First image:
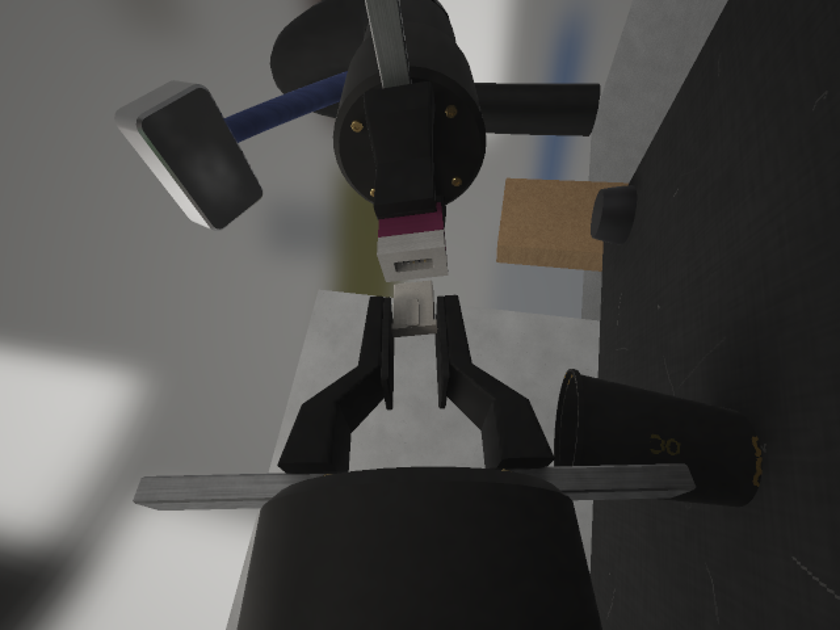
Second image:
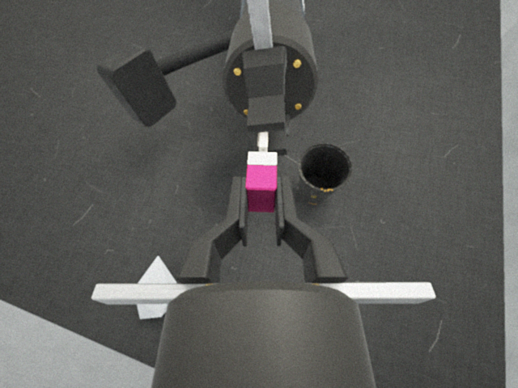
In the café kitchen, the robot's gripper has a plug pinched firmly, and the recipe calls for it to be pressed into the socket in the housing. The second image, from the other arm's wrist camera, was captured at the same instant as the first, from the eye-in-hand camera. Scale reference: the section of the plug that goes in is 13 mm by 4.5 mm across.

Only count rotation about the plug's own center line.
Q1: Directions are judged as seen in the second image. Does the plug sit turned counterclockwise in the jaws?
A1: no
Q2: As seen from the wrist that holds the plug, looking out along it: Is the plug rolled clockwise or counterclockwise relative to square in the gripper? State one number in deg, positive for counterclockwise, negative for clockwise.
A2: 8.3
